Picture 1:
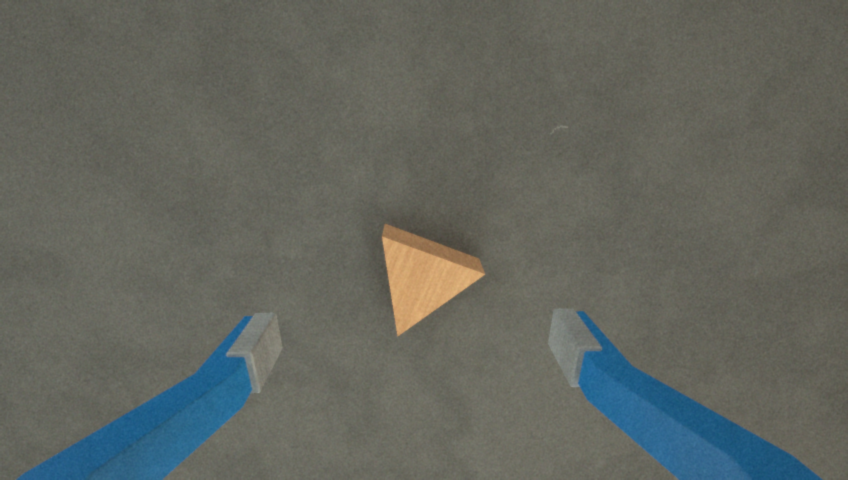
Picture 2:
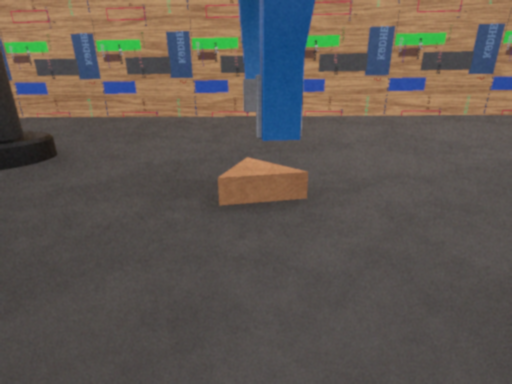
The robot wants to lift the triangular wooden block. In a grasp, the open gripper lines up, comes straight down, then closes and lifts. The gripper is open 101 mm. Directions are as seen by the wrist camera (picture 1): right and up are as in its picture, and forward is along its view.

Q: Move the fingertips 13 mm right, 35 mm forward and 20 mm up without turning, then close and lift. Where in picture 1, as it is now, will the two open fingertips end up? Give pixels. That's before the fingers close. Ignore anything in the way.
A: (337, 268) and (551, 266)

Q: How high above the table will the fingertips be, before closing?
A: 5 mm

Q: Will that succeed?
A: Yes.
